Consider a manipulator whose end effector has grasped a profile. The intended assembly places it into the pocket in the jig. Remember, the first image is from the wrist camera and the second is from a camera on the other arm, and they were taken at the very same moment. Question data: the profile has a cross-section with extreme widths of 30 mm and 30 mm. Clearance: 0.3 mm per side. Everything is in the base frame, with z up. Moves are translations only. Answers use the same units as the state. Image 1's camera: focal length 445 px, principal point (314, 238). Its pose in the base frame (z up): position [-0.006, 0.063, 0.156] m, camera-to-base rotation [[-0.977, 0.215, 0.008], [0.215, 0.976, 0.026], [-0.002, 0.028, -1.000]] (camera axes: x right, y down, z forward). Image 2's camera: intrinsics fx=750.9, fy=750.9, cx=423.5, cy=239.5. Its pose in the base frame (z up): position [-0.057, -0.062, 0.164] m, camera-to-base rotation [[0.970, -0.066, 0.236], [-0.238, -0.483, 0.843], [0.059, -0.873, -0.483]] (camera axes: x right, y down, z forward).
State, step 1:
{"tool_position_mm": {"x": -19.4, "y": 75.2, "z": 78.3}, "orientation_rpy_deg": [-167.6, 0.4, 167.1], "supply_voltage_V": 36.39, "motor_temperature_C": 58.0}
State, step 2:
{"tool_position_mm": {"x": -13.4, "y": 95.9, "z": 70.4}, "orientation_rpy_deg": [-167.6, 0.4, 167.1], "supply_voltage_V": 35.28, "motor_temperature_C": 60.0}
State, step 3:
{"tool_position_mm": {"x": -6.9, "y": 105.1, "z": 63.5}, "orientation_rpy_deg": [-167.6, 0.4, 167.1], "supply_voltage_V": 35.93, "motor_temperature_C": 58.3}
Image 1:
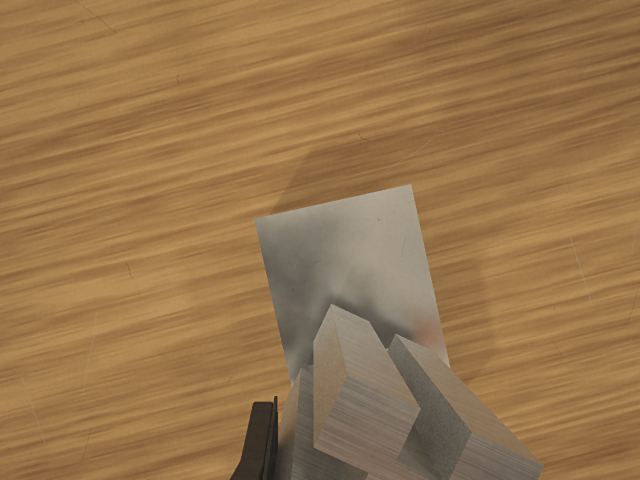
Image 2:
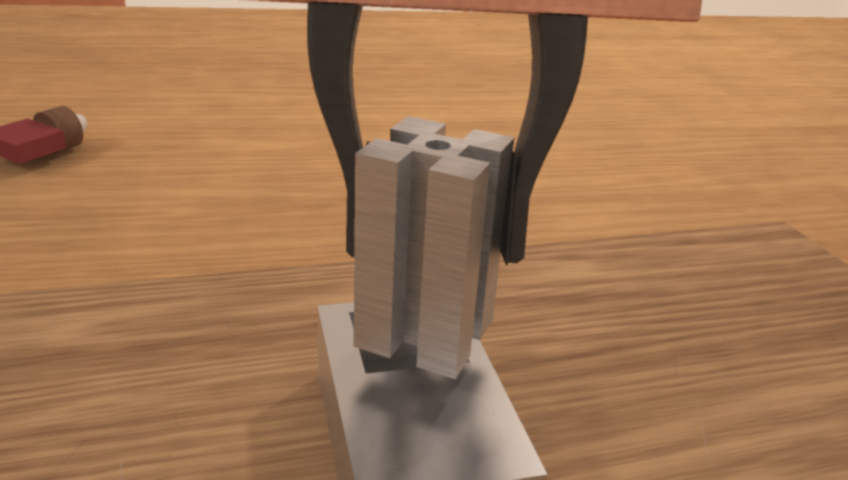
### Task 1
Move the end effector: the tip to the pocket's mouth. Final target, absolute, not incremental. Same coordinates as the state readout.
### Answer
{"x": -9.1, "y": 117.3, "z": 53.8}
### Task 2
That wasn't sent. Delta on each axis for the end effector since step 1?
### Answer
{"x": 12.5, "y": 29.9, "z": -14.8}
